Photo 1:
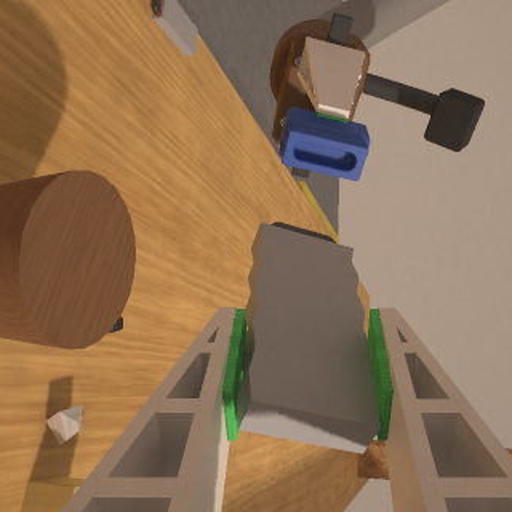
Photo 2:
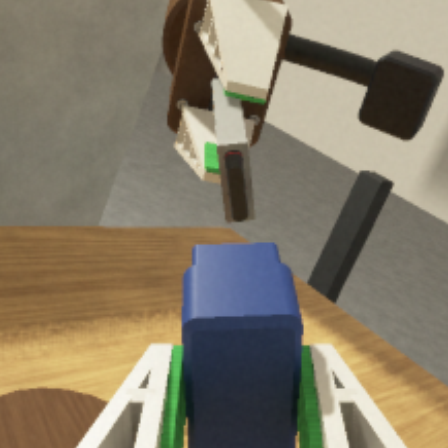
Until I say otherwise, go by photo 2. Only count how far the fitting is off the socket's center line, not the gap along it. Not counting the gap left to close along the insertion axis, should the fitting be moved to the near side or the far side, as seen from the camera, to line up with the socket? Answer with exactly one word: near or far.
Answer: near
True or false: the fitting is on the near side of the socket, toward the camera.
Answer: False
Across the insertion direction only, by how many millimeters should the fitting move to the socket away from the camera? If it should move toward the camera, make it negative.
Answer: -10.2 mm
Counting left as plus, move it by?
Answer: 3.3 mm
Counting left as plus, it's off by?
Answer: -3.3 mm
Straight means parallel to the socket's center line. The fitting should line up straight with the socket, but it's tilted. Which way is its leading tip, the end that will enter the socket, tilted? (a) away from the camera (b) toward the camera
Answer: a
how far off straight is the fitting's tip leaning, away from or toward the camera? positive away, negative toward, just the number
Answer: +2°
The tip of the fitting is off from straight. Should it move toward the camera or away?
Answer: toward
